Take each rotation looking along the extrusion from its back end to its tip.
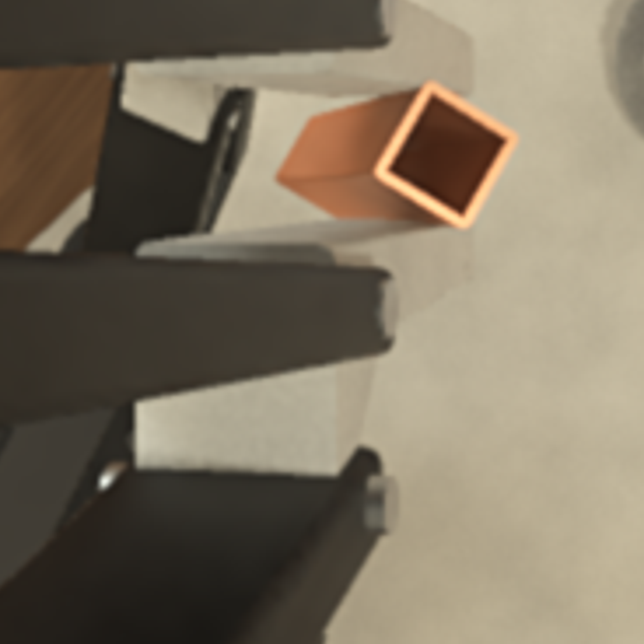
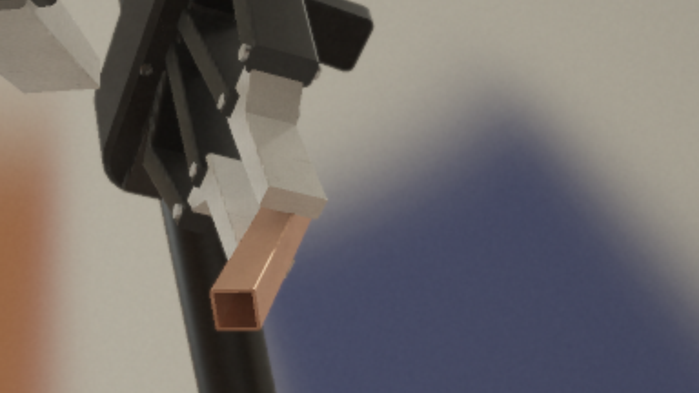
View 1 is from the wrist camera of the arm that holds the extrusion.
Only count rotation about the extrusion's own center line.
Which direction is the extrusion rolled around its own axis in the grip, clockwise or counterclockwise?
Clockwise

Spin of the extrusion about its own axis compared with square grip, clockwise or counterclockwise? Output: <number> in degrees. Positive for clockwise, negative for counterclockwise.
+31
